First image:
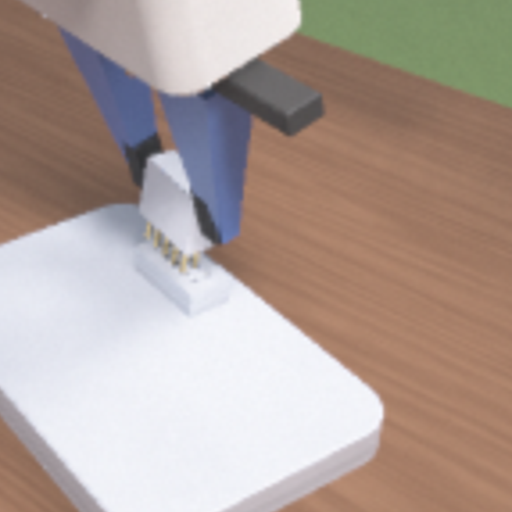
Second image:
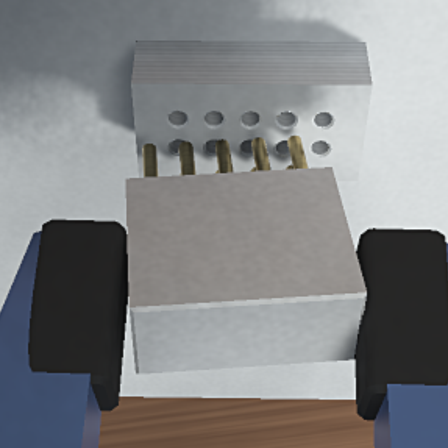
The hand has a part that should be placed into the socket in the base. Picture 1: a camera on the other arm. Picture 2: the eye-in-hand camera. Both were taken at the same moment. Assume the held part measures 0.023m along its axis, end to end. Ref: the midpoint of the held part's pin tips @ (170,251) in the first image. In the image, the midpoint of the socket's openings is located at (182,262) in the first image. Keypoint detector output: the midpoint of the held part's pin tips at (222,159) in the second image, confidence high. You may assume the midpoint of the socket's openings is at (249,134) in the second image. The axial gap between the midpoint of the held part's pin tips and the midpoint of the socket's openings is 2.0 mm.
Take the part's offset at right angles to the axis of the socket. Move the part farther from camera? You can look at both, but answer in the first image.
No

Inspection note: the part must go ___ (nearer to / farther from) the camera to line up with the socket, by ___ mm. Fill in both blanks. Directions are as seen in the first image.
Nearer to, 1.1 mm

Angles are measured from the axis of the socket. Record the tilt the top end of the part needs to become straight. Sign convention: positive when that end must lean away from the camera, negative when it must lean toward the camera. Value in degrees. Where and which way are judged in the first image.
2°

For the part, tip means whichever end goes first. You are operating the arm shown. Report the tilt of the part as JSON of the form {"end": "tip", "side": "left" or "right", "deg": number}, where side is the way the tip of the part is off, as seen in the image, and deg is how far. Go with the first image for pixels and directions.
{"end": "tip", "side": "left", "deg": 6}

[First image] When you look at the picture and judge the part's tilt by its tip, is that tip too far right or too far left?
The tip is too far left.

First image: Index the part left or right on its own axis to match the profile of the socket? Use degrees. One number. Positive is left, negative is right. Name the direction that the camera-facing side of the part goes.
0

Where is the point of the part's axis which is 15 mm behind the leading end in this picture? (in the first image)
(179,202)

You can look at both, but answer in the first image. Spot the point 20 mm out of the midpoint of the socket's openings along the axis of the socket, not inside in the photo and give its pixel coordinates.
(185,192)

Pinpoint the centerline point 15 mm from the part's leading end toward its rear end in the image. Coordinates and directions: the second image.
(237,266)

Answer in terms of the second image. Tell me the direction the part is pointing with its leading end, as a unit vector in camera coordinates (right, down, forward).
[-0.08, -0.71, 0.70]

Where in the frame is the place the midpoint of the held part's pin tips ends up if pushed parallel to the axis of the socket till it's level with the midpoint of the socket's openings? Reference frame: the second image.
(222,146)

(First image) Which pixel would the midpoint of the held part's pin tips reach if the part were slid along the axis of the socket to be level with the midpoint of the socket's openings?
(170,258)
